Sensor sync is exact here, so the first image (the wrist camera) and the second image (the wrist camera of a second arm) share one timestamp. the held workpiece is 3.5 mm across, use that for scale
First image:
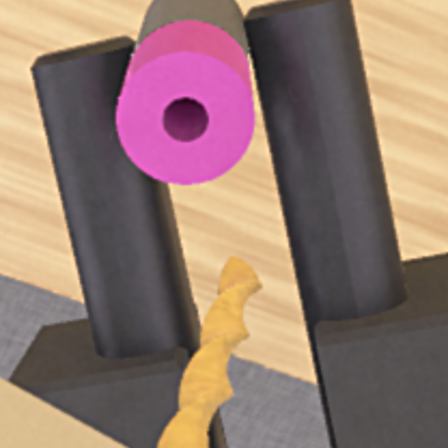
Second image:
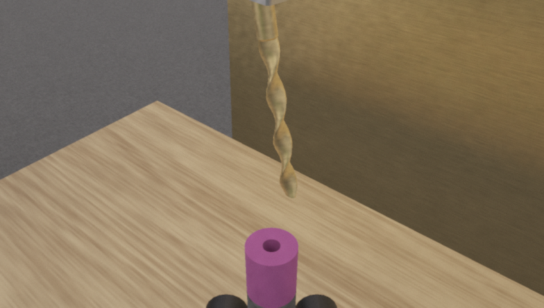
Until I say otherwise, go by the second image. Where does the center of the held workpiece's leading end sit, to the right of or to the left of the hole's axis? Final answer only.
right
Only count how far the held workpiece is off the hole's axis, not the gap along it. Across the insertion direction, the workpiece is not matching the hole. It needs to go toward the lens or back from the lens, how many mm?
Back from the lens, 7.5 mm.
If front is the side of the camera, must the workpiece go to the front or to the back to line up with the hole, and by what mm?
To the back, 7.5 mm.
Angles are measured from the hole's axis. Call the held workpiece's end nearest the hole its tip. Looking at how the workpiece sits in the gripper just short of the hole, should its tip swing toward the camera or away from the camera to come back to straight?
Its tip should swing 2° away from the camera.
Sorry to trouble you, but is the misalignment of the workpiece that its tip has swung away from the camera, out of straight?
No
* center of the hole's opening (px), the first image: (185, 119)
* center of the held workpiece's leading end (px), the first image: (244, 272)
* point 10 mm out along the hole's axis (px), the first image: (182, 151)
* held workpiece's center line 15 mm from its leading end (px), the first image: (216, 358)
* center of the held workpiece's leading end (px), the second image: (290, 194)
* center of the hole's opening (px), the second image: (271, 245)
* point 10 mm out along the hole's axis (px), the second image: (271, 213)
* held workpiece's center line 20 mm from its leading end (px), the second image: (276, 99)
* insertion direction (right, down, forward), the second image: [0.00, 0.86, 0.50]
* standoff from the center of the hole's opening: 21.0 mm
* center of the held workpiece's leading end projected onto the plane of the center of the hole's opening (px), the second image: (287, 269)
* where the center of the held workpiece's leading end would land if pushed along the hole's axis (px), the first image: (239, 186)
